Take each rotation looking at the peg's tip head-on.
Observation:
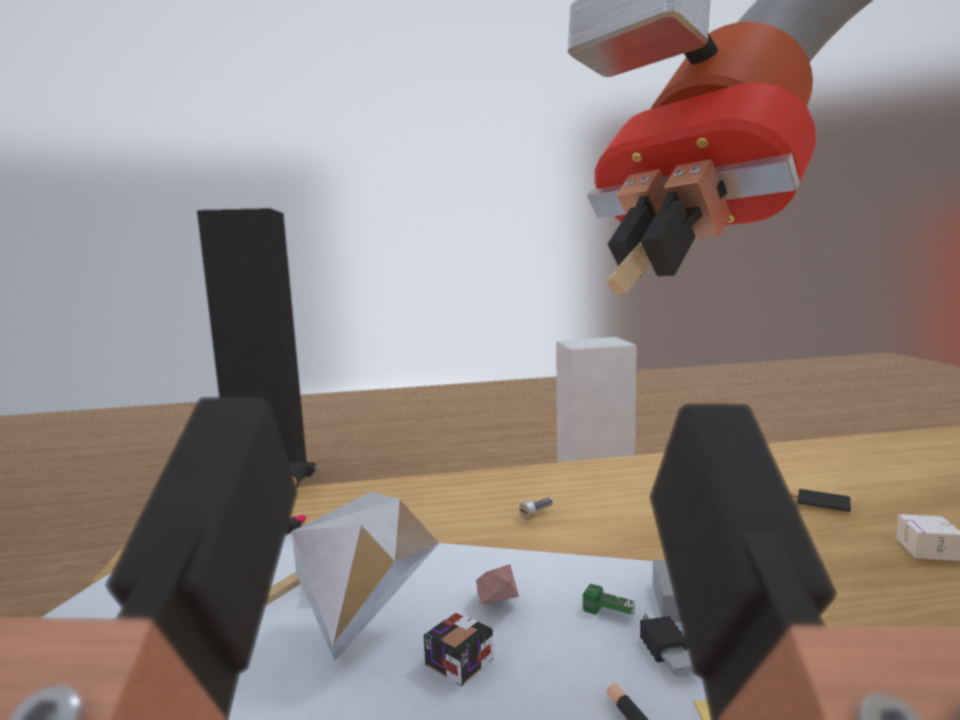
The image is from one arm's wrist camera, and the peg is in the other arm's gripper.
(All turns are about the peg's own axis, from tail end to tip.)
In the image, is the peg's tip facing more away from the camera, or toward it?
Toward

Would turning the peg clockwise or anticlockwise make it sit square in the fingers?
Clockwise

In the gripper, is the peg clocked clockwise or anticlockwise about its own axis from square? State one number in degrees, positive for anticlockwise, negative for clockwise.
23
